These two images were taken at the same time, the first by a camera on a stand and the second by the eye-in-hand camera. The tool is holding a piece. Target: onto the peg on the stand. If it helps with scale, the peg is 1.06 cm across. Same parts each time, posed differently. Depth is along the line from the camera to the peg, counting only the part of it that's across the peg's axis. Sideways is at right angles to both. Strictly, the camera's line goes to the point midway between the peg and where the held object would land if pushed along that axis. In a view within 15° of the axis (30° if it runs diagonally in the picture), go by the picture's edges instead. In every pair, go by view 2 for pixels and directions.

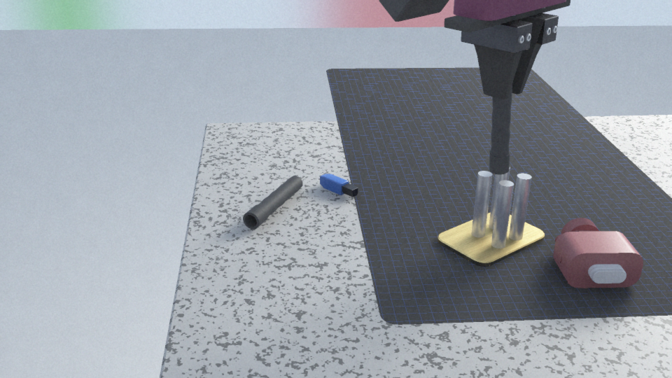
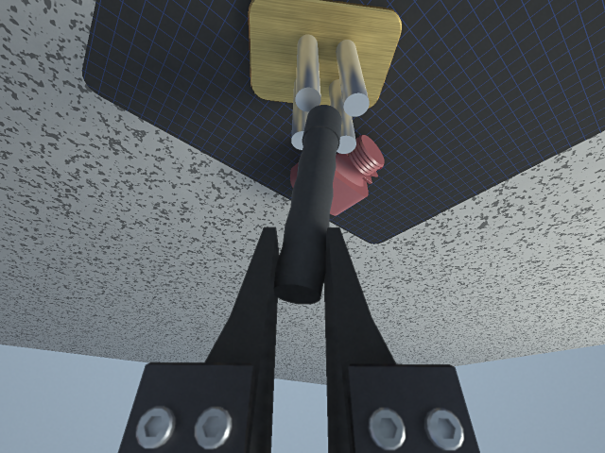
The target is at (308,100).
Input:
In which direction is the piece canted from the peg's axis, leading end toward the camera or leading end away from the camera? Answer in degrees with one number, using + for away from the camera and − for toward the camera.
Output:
1
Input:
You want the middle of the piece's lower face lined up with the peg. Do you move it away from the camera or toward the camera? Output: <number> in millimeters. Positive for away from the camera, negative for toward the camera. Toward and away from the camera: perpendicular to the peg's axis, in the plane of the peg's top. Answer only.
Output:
-8
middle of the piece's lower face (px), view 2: (324,120)
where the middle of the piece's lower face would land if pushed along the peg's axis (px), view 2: (323,115)

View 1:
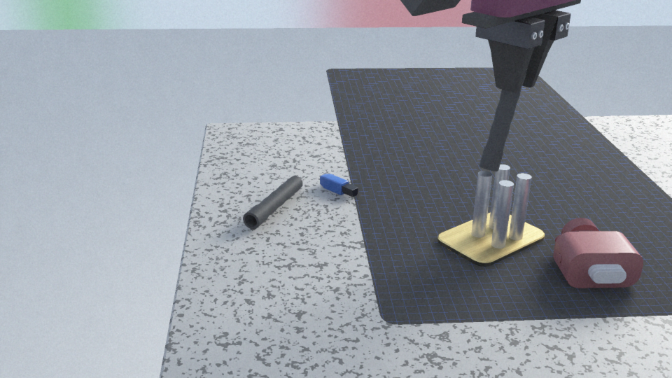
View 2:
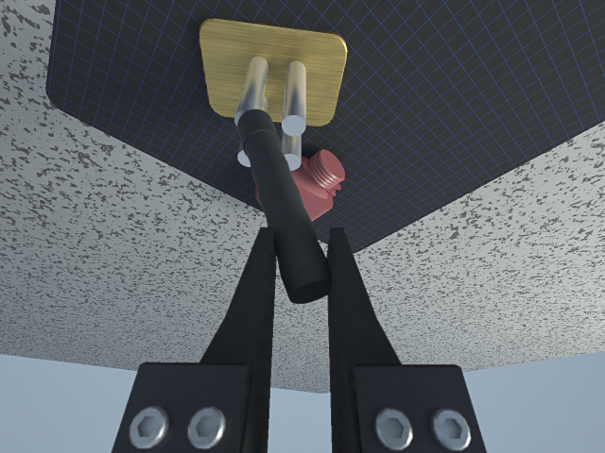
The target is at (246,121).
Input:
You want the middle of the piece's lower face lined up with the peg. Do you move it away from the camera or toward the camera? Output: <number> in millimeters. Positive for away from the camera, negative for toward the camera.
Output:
1
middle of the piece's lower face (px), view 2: (255,125)
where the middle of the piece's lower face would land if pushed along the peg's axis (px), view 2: (255,121)

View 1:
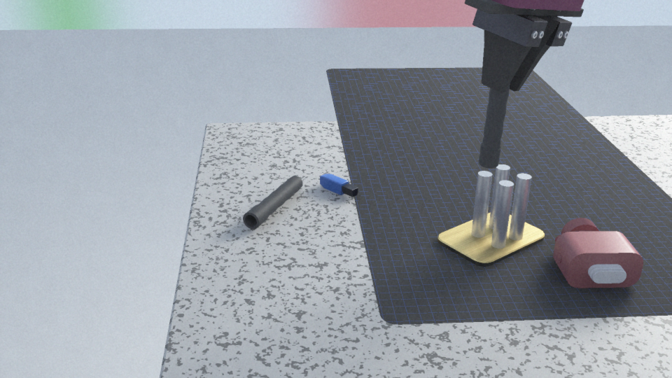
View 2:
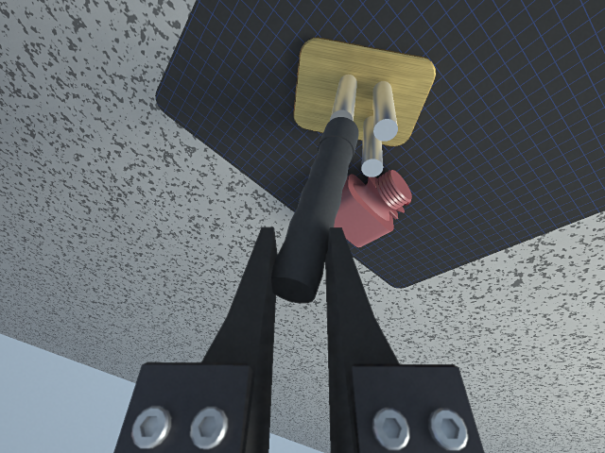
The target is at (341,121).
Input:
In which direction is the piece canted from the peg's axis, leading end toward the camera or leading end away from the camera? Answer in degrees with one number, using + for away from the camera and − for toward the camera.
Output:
-5
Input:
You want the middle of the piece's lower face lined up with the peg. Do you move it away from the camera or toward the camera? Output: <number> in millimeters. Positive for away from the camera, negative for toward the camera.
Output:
-1
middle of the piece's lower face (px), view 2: (341,132)
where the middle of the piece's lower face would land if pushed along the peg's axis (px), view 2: (343,124)

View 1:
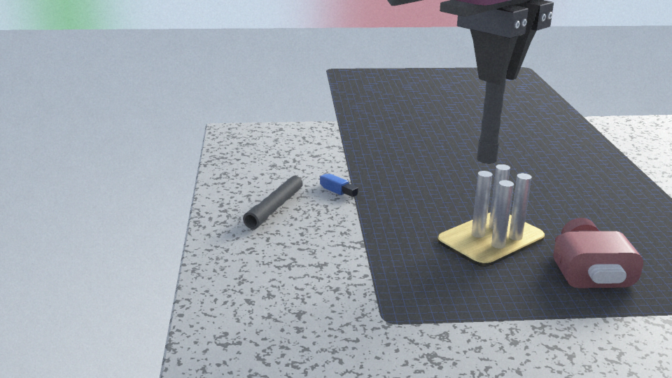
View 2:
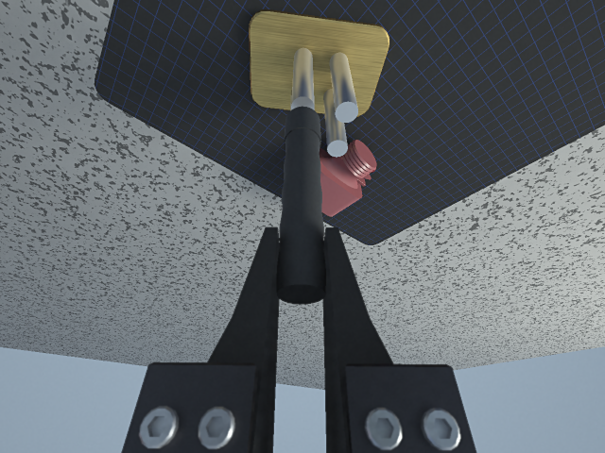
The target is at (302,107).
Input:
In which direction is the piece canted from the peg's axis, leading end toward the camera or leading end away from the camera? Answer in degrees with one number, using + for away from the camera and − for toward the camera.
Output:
0
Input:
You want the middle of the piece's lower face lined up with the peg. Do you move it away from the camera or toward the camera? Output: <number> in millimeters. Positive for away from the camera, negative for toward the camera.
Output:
0
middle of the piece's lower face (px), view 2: (302,122)
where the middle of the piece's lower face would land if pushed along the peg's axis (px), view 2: (302,107)

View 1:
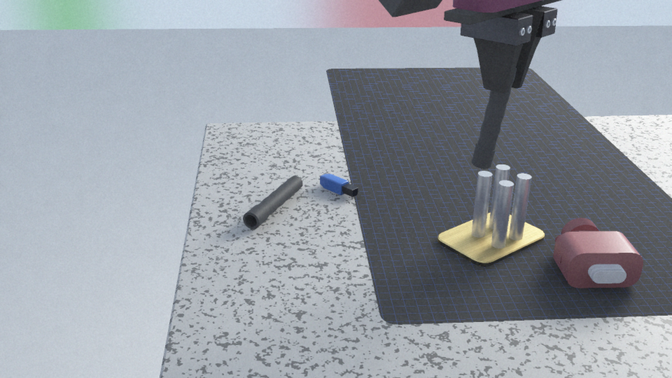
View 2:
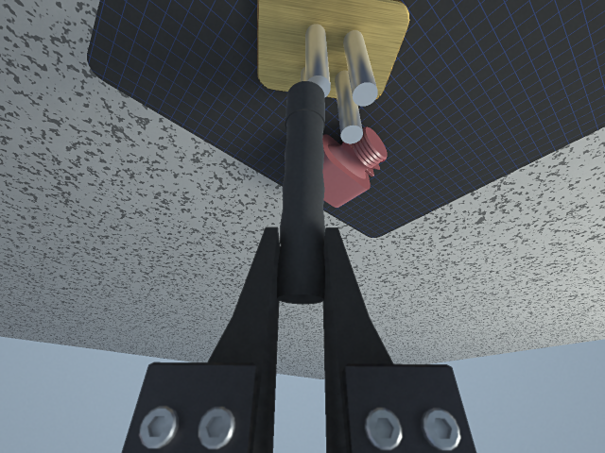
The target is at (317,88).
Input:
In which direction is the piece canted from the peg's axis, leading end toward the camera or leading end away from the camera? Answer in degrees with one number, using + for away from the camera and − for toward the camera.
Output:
-9
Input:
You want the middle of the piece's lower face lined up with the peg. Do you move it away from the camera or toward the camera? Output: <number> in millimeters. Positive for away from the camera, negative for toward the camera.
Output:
1
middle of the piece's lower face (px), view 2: (305,97)
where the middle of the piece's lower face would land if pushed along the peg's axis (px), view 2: (305,85)

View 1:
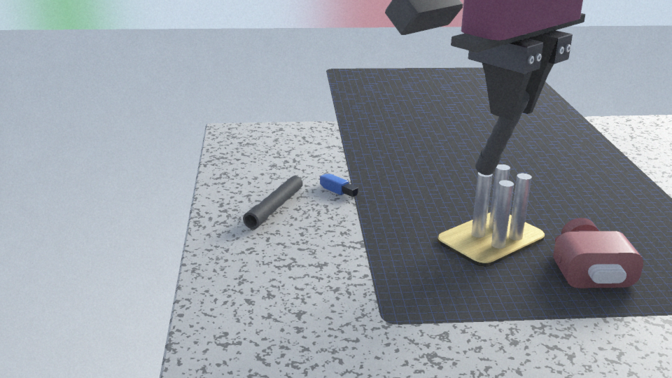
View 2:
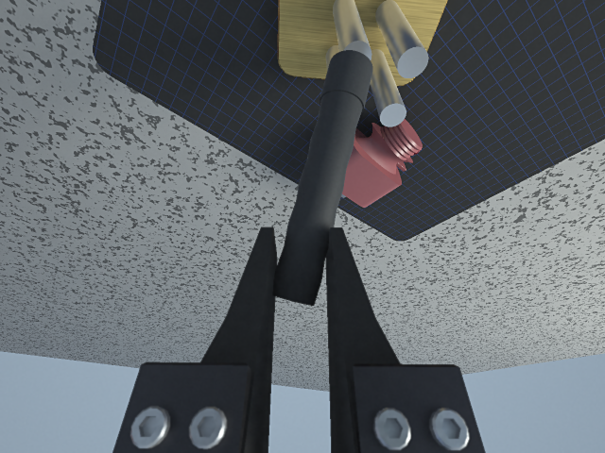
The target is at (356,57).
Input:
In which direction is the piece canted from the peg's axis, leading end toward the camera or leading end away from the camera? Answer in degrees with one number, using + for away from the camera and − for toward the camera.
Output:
-19
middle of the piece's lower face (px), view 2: (351,67)
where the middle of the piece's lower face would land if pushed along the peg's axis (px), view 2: (349,59)
